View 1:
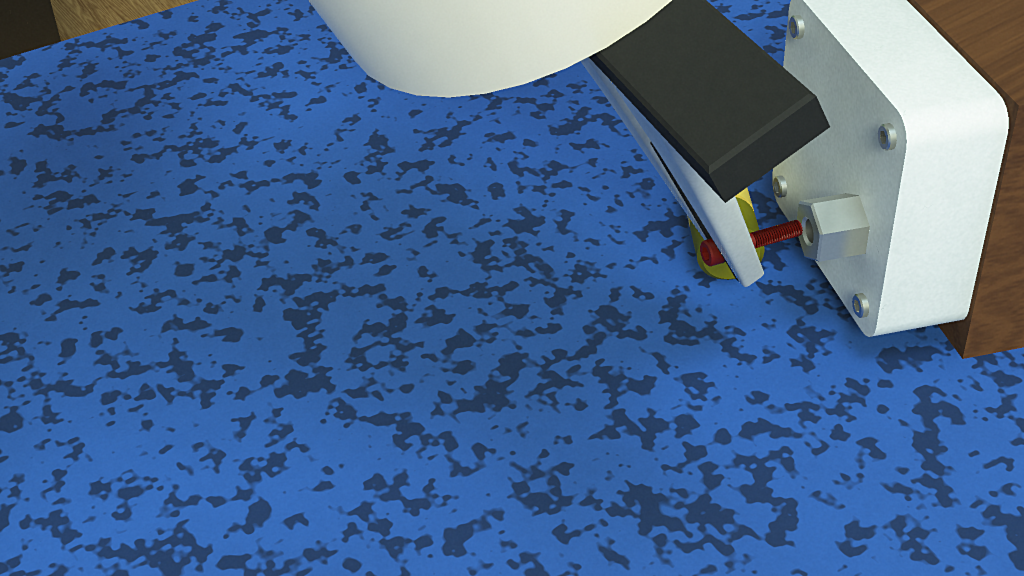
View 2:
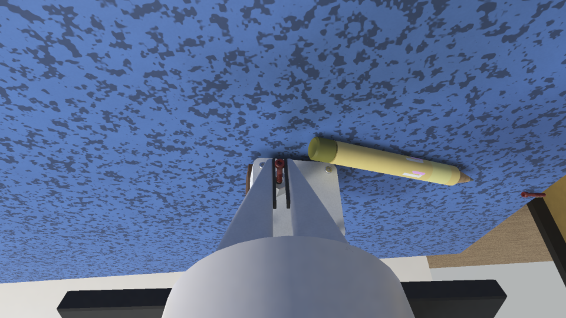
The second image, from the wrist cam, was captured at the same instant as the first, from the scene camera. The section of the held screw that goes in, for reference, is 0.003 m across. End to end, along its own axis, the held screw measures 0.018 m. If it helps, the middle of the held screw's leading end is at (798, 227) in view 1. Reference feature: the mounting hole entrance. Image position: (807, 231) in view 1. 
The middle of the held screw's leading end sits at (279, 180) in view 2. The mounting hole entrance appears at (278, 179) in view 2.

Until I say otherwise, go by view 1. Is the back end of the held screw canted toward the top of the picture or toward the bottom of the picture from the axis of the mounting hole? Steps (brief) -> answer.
Leading end at (798, 227)
10 mm back along its center line: (748, 241)
If it were straight, that would be at (744, 236)
The difference has a component of 5.6 px toward the bottom of the picture
At about 5.76 px/mm, that's 5.6 / 5.76 = 1.0 mm
Its back end leans asin(1.0 / 10) = 6° that way, so its leading end points toward the top of the picture
So: Down

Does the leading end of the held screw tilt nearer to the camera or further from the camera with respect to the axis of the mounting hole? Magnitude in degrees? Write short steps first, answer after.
Leading end at (798, 227)
10 mm back along its center line: (748, 241)
If it were straight, that would be at (744, 236)
The difference has a component of 2.4 px nearer to the camera
At about 1.87 px/mm, that's 2.4 / 1.87 = 1.3 mm
Its back end leans asin(1.3 / 10) = 7° that way, so its leading end points further from the camera
So: 7° further

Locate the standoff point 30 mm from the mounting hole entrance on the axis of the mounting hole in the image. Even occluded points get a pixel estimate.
(643, 259)

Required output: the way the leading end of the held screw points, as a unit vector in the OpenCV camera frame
[0.93, -0.26, 0.28]

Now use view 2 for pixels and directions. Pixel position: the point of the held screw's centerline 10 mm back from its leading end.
(279, 171)

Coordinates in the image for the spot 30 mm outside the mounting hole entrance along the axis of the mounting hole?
(290, 149)

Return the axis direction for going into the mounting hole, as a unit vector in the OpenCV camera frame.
[-0.18, 0.51, 0.84]

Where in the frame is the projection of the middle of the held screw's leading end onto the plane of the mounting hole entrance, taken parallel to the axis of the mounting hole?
(278, 181)

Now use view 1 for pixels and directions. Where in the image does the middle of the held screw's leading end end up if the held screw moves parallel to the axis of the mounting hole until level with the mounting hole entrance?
(808, 225)
